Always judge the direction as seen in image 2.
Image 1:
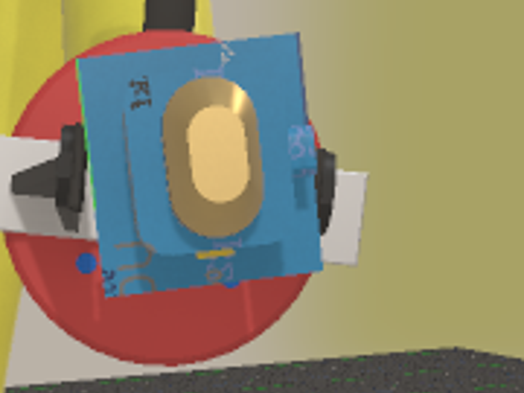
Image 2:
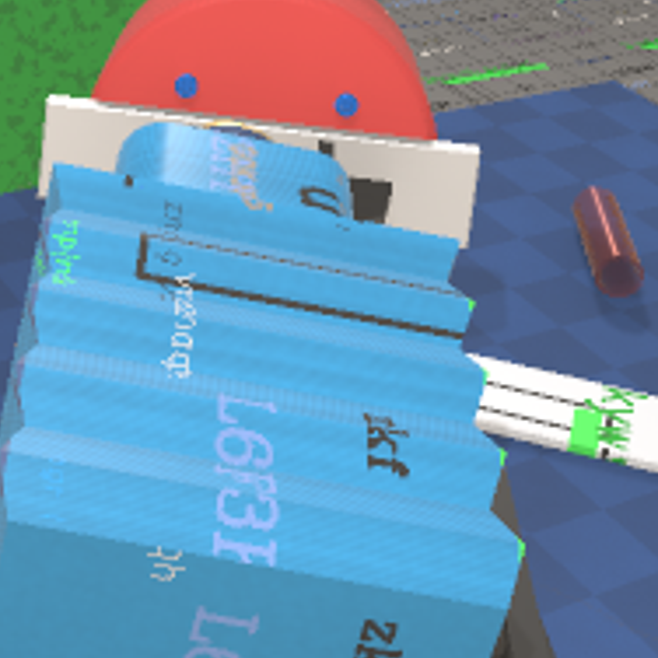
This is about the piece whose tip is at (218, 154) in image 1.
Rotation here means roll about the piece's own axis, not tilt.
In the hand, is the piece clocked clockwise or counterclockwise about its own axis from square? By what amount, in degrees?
clockwise, 12°
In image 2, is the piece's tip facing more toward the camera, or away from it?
away
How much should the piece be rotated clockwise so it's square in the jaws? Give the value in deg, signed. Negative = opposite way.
-12
